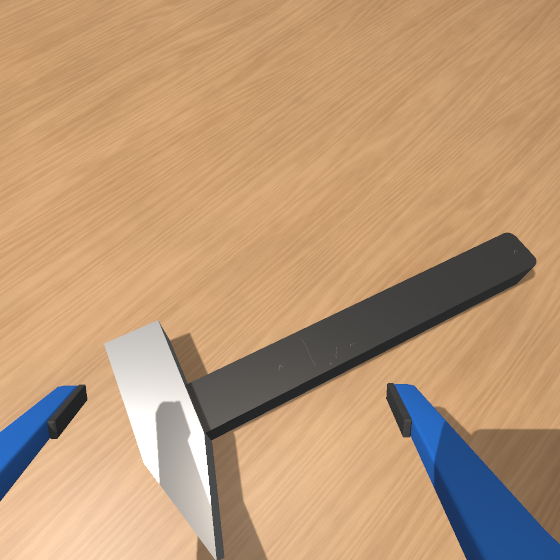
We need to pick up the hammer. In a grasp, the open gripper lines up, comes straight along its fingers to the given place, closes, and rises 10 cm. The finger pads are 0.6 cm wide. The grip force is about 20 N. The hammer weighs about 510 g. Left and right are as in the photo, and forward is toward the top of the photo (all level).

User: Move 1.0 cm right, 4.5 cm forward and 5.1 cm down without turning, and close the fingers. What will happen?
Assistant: A finger hits the hammer on the way in.
